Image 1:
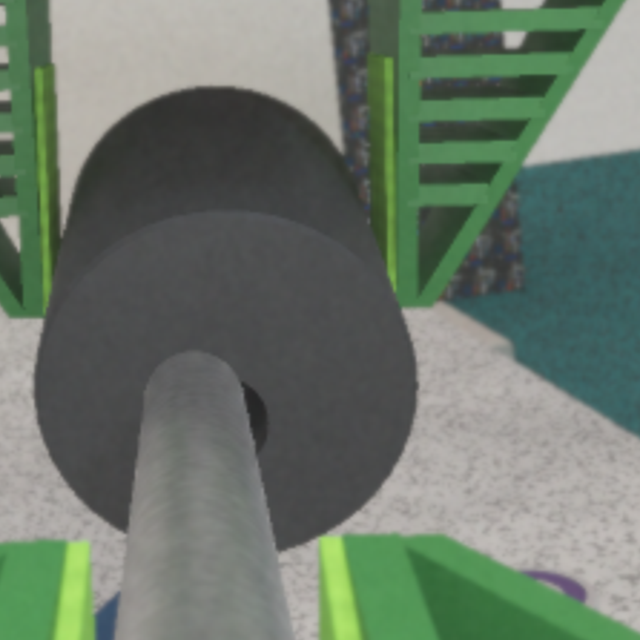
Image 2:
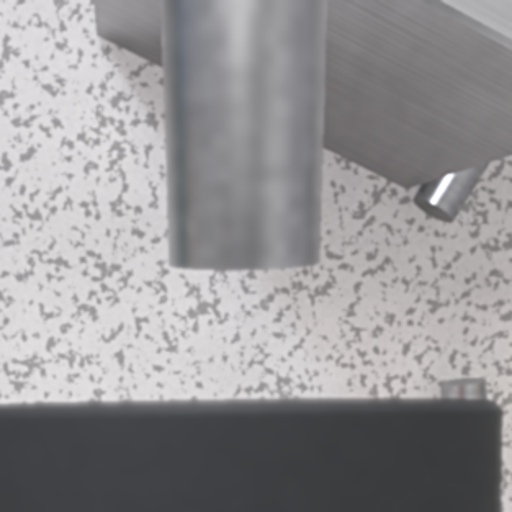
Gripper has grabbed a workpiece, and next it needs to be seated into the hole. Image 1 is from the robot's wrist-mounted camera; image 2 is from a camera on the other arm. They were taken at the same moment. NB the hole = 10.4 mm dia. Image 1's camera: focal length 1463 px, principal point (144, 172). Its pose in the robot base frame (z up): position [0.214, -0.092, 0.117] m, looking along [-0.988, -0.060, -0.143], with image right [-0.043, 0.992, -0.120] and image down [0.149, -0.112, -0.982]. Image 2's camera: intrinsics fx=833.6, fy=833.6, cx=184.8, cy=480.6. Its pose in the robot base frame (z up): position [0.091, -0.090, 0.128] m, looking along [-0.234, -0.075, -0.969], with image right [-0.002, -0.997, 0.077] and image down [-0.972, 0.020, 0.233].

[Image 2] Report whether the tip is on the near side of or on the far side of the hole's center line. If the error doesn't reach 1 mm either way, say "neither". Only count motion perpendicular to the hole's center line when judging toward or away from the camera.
near side

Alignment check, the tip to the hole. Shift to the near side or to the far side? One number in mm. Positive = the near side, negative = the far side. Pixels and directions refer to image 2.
-6.5

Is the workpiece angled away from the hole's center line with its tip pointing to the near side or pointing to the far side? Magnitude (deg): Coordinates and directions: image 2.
far side, 15°

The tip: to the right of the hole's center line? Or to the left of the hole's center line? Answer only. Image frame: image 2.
right
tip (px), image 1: (194, 400)
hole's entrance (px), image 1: (213, 424)
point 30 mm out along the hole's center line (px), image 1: (221, 616)
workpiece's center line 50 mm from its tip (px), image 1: (202, 597)
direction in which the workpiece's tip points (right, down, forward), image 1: [0.03, -0.05, 1.00]
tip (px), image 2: (243, 263)
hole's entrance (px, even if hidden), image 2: (213, 406)
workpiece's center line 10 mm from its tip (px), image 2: (243, 68)
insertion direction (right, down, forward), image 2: [0.01, 1.00, 0.08]
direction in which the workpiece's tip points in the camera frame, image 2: [0.02, 0.94, 0.33]
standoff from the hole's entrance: 8.0 mm
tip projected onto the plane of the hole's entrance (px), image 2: (245, 404)
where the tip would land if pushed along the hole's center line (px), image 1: (193, 361)
